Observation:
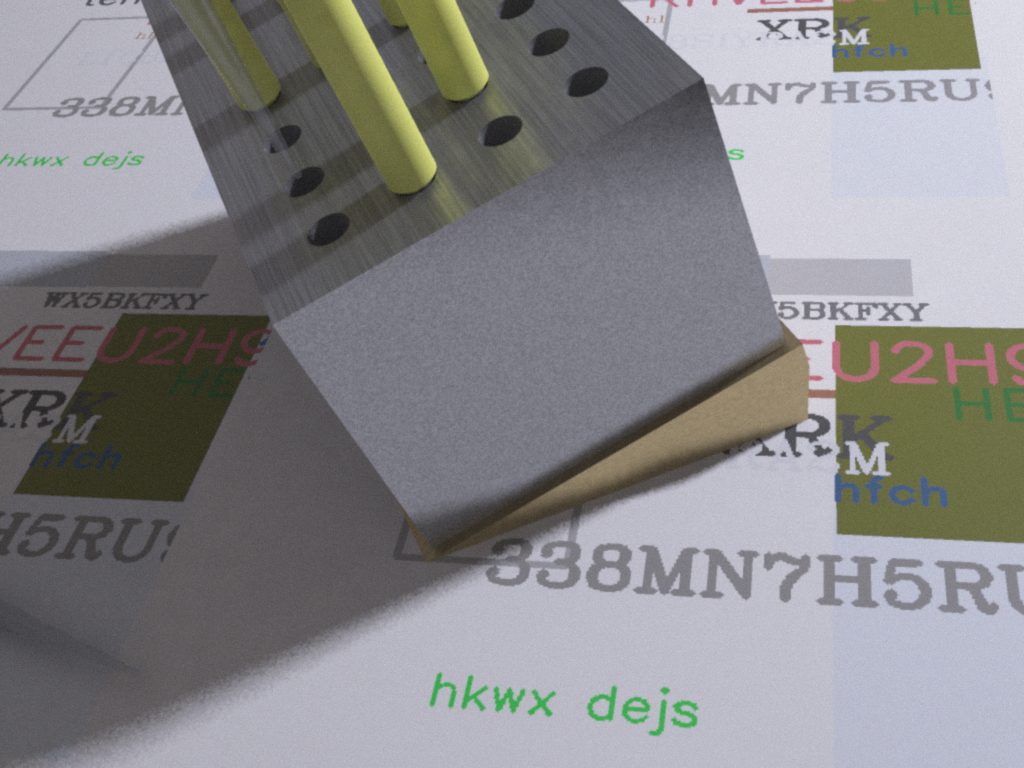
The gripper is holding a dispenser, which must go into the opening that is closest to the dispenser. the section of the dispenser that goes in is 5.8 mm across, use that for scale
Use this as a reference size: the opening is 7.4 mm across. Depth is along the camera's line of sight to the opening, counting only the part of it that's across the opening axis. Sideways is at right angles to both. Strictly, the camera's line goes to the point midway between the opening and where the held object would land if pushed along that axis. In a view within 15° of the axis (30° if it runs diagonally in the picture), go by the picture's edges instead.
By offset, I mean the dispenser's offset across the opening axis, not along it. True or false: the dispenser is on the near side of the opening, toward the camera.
True

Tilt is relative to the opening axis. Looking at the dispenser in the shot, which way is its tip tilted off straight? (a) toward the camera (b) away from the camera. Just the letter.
b
